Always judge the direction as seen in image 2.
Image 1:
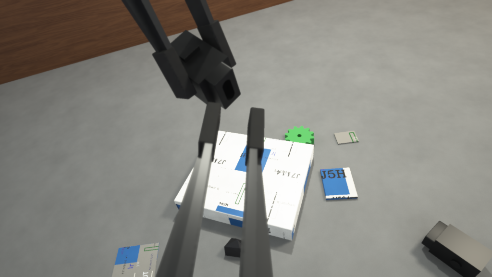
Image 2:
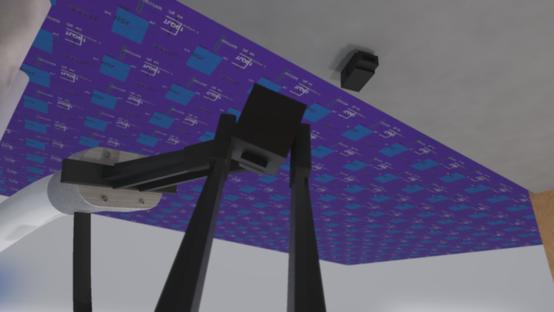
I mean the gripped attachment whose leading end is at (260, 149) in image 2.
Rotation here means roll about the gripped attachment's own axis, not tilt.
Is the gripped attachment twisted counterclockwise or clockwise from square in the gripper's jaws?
clockwise
